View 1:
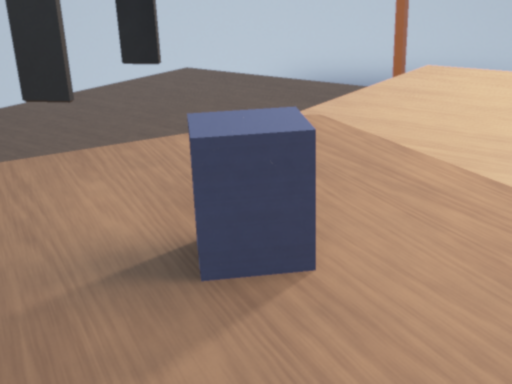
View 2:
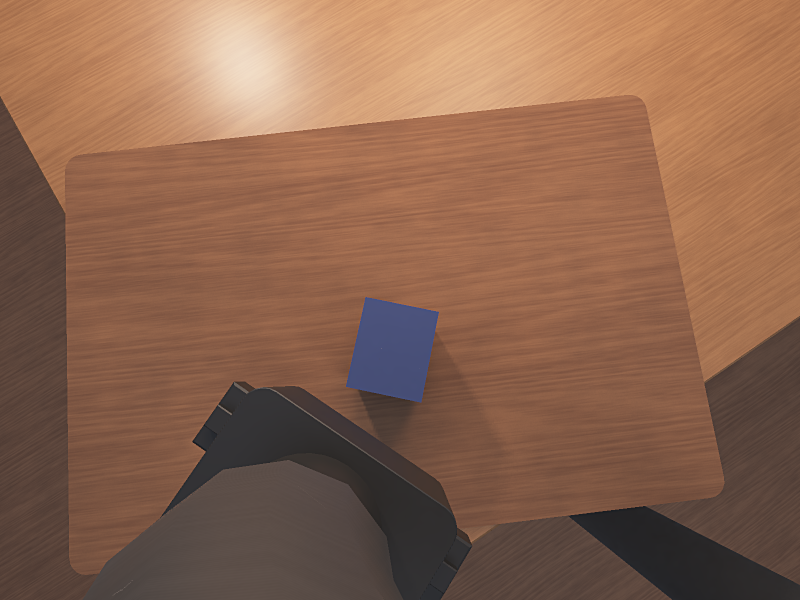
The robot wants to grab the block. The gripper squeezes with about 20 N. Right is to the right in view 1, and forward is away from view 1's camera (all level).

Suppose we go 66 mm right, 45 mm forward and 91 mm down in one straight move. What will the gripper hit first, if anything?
The block
